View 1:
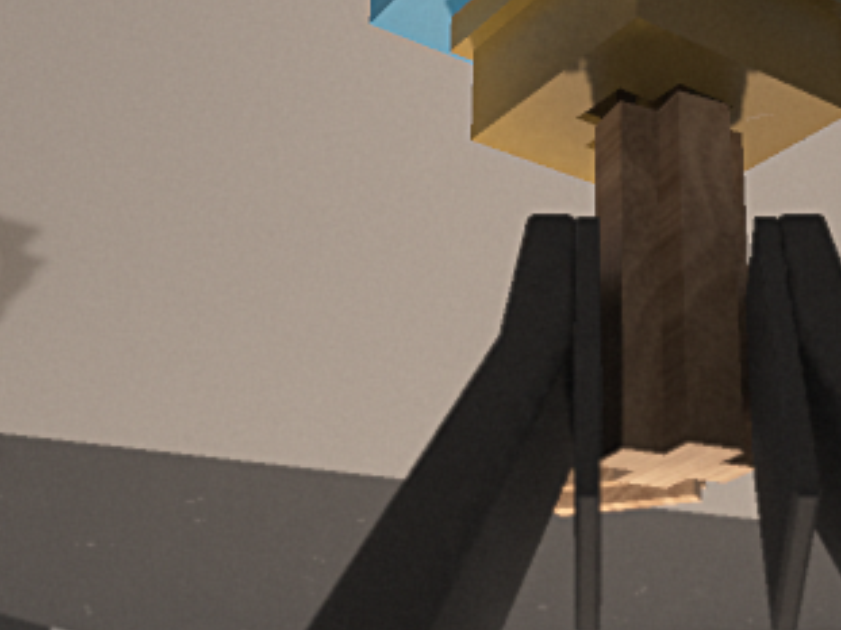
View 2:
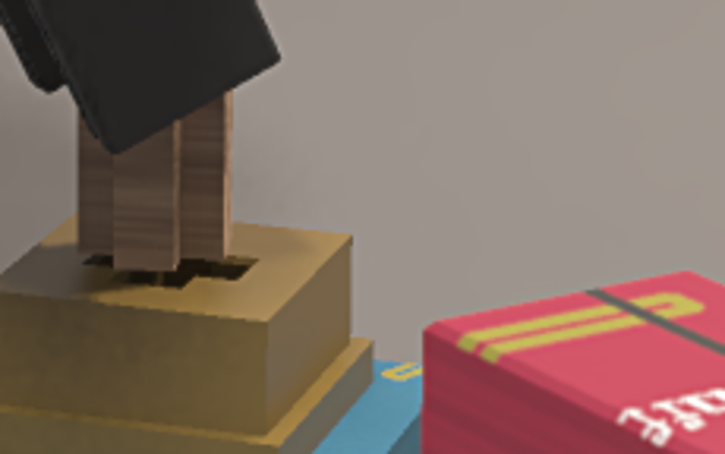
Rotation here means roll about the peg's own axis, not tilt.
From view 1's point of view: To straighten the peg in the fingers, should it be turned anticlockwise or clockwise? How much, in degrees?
26.3° anticlockwise

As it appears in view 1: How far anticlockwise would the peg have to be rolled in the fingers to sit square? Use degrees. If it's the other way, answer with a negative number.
26.3

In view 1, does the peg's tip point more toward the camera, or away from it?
away

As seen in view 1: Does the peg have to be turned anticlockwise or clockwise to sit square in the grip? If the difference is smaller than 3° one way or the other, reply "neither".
anticlockwise
